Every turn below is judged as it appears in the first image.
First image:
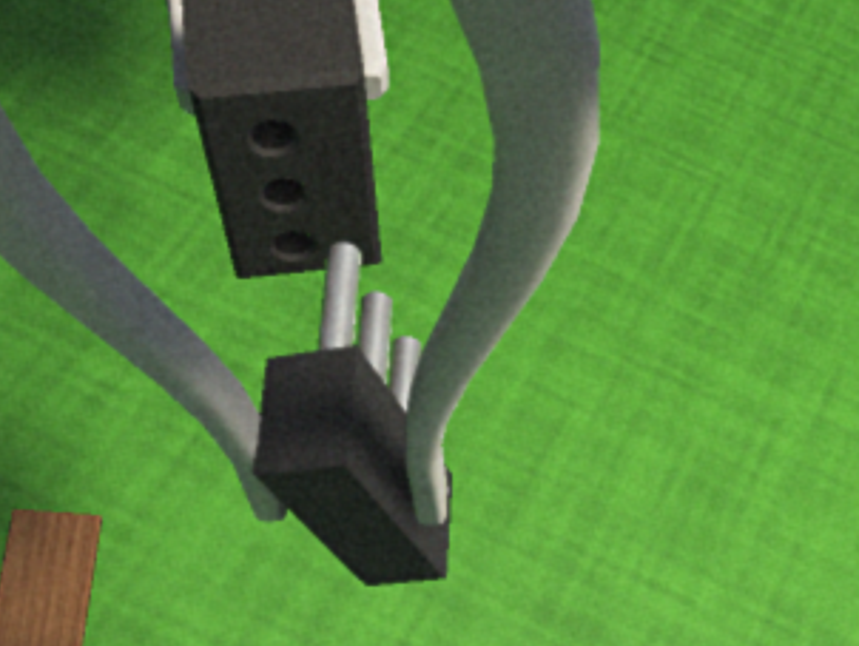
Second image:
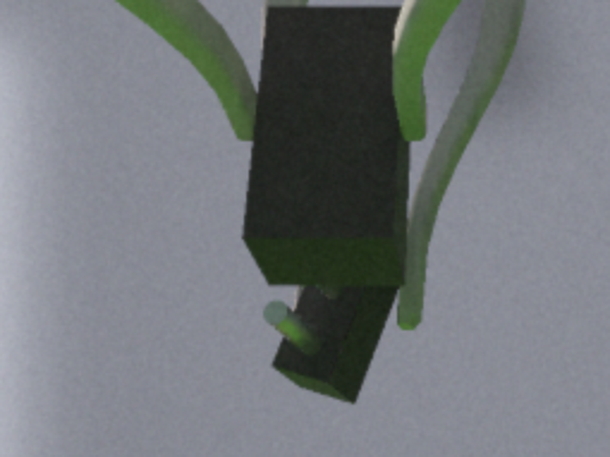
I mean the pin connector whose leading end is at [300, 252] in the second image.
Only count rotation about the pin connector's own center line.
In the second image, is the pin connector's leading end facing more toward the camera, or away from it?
Toward
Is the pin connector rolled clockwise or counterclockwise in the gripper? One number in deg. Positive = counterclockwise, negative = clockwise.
+16
